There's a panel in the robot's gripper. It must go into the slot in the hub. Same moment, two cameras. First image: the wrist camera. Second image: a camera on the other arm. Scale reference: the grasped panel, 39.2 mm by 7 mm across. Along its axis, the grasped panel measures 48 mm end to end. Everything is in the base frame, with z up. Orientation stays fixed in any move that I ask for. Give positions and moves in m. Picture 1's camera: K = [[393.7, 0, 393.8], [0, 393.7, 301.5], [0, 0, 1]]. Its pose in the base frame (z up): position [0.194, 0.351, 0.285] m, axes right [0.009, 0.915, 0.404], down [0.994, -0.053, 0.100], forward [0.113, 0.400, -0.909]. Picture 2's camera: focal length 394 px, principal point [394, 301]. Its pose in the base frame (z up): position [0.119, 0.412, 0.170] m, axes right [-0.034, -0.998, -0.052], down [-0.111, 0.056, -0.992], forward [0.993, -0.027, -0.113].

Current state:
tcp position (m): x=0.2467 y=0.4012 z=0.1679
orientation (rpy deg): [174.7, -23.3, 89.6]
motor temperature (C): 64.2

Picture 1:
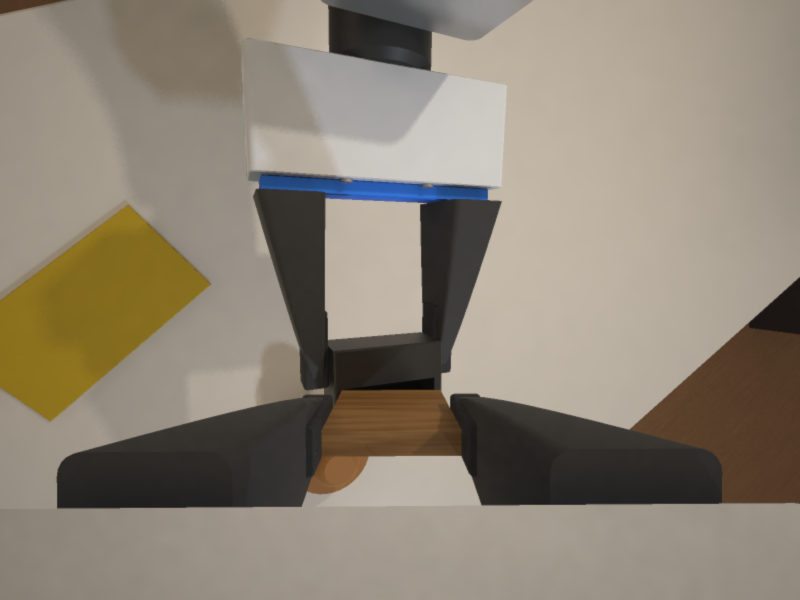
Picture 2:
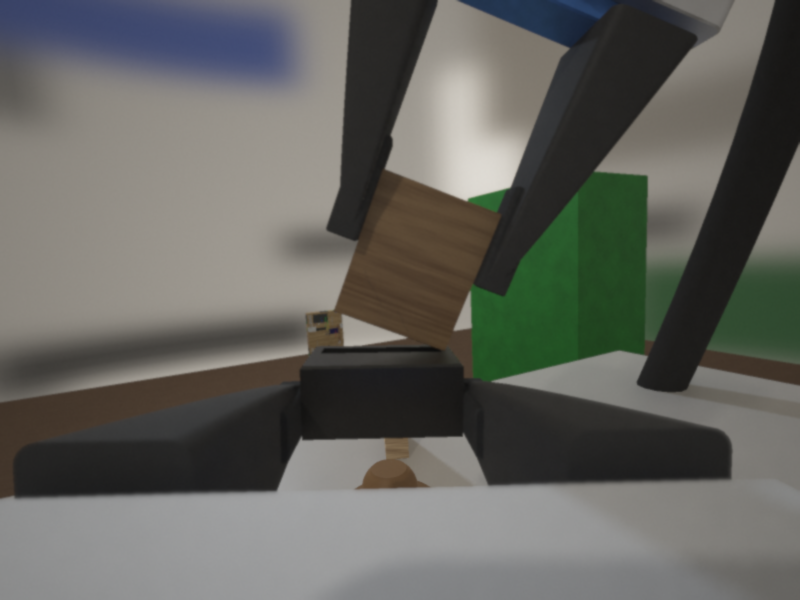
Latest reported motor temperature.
64.2 C
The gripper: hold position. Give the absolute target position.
x=0.2467 y=0.4012 z=0.1679
